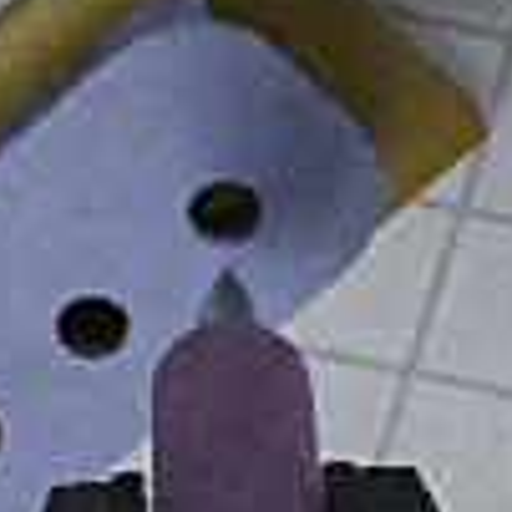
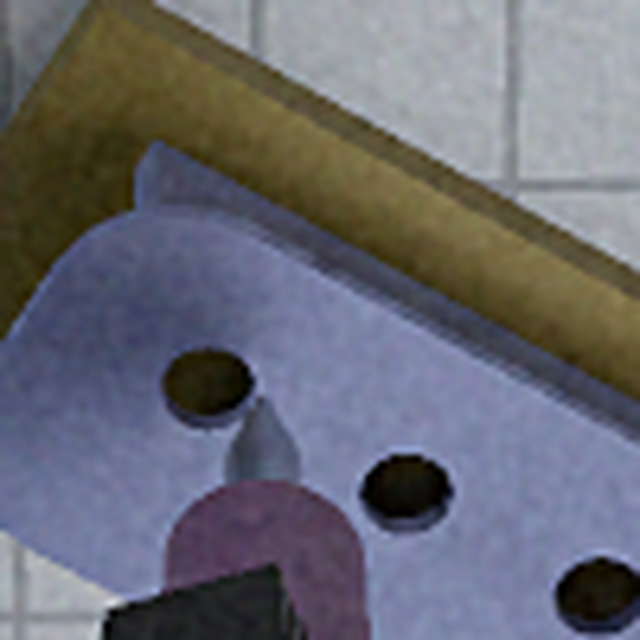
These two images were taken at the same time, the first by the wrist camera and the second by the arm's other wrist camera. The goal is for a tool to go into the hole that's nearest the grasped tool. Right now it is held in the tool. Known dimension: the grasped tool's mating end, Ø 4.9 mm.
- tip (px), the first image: (227, 270)
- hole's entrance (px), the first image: (224, 214)
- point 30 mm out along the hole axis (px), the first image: (239, 429)
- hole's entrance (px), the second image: (208, 389)
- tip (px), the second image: (262, 398)
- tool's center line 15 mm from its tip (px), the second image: (264, 533)
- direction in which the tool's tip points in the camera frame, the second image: [0.04, -0.35, 0.94]
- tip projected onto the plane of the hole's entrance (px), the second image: (261, 375)
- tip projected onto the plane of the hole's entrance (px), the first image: (225, 252)

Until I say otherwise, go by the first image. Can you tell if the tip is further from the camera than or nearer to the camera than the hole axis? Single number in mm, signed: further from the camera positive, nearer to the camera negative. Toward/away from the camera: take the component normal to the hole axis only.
3.6

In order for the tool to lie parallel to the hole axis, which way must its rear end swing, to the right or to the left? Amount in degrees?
right, 0.7°

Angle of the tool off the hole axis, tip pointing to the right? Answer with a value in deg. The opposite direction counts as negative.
0.7

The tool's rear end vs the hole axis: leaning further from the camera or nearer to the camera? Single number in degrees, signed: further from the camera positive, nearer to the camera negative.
-2.4

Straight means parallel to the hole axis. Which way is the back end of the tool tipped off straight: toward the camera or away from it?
The back end is tipped toward the camera.

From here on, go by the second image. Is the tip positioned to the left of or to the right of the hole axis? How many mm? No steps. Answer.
right, 3.6 mm

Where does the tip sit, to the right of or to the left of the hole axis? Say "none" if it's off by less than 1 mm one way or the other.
right
